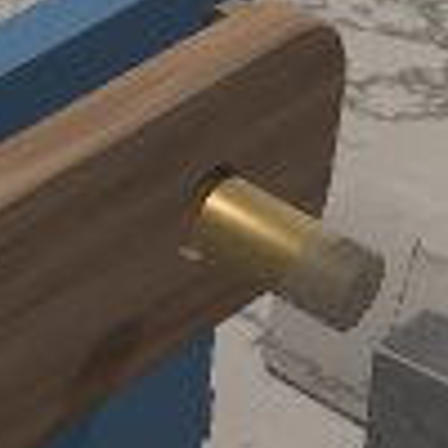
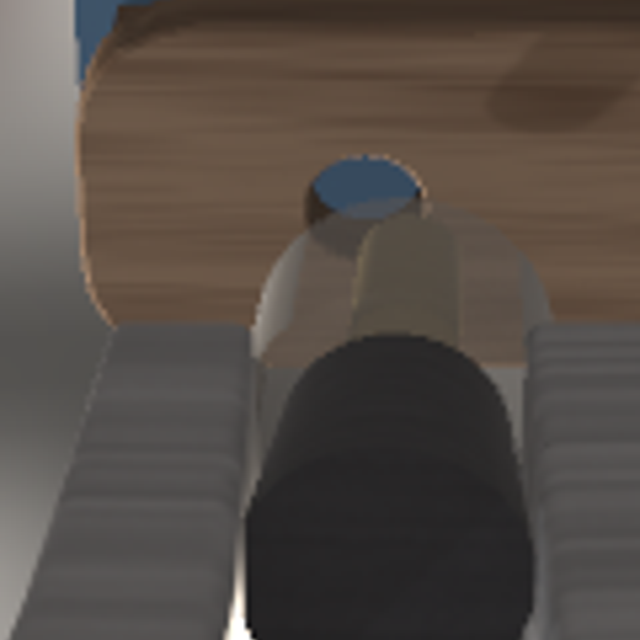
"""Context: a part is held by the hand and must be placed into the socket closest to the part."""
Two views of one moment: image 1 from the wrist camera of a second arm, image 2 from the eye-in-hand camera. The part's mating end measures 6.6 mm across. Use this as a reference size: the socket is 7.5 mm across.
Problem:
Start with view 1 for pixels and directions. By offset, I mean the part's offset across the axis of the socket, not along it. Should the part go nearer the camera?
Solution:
No
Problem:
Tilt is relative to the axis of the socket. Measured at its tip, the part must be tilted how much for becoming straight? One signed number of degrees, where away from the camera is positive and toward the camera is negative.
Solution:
+6°
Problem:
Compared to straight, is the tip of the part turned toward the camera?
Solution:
Yes
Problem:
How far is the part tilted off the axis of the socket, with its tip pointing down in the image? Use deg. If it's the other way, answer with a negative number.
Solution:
-4
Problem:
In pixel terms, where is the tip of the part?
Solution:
(216, 214)
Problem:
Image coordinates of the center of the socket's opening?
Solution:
(208, 211)
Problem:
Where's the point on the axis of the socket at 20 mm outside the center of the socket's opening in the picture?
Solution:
(412, 306)
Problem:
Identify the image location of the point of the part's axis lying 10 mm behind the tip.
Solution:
(319, 271)
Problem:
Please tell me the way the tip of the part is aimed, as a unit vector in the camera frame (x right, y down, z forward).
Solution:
[-0.77, -0.53, 0.37]
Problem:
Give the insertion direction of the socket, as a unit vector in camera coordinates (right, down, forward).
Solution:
[-0.75, -0.47, 0.47]
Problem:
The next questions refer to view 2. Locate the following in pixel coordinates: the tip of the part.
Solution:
(410, 259)
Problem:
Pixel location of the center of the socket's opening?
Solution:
(365, 209)
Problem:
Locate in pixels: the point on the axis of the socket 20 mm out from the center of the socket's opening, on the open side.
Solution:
(362, 379)
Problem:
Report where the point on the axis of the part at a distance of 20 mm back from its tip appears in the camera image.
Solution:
(398, 402)
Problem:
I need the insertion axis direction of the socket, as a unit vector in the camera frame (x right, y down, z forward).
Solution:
[0.02, -0.36, 0.93]
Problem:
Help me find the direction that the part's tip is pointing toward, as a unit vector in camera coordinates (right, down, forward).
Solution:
[0.06, -0.25, 0.96]
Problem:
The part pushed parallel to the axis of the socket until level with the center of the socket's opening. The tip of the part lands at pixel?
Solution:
(410, 238)
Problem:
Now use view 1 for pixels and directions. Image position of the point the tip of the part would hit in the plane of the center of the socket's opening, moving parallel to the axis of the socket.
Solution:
(189, 201)
